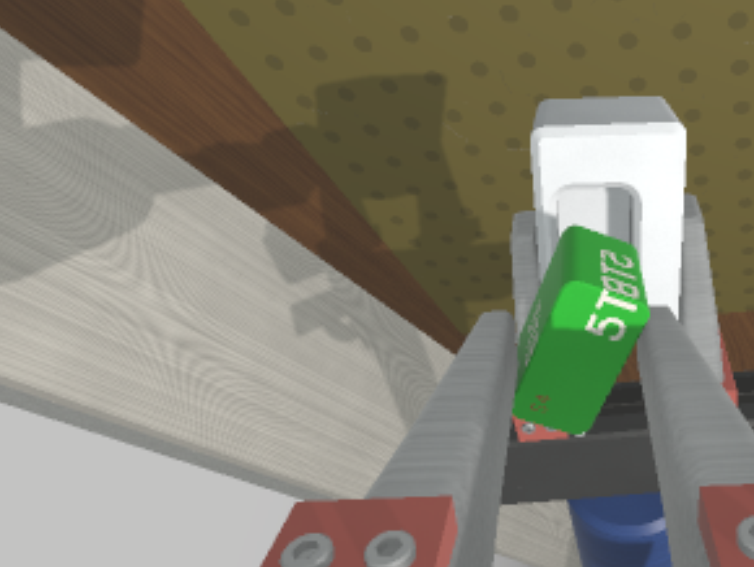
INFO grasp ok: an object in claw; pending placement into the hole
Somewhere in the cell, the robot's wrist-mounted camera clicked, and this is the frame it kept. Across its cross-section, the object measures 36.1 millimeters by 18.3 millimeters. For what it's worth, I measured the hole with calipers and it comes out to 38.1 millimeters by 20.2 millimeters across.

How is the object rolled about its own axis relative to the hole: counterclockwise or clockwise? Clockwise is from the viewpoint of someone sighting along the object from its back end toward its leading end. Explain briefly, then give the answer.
Across its leading end, its midline runs from x=541, y=287 to x=609, y=309
Matched to the hole, that would run from x=539, y=299 to x=612, y=297
So it's rolled about 23° clockwise
So: clockwise
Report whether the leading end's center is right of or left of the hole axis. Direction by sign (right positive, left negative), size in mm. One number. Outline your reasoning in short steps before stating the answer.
Leading end at x=575, y=298, hole at x=596, y=258
Gap along the axis ≈ 22.9 mm
Pushed straight in, it lands at x=575, y=258
Its miss has a component of 21.2 px left
Scale that way ≈ 3.69 px/mm
Offset = 21.2 / 3.69 = 5.7 mm
So: -5.7
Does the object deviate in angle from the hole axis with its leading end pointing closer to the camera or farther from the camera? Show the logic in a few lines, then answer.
If it were straight, the object would be seen about 28° from end-on
It's seen about 31° from end-on
Its back end leans 31 - 28 = 3° farther from the camera, so its leading end points closer to the camera
So: closer
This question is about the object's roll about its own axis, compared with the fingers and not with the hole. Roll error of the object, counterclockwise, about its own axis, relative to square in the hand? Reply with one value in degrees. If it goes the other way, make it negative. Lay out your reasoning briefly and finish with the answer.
Across its leading end, its midline runs from x=541, y=287 to x=609, y=309
Square in the fingers, that would run from x=539, y=299 to x=612, y=297
So it's rolled about 23° clockwise
So: -23
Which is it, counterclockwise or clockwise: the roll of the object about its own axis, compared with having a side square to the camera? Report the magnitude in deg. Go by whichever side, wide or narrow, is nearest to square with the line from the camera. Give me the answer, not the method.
clockwise, 22°
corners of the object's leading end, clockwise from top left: x=568, y=222, x=639, y=248, x=582, y=364, x=517, y=344
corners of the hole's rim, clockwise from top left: x=555, y=191, x=634, y=189, x=633, y=317, x=562, y=320
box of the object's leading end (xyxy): [517, 222, 639, 364]
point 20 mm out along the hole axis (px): x=599, y=292
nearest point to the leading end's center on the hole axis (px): x=600, y=298
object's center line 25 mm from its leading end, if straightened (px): x=577, y=357
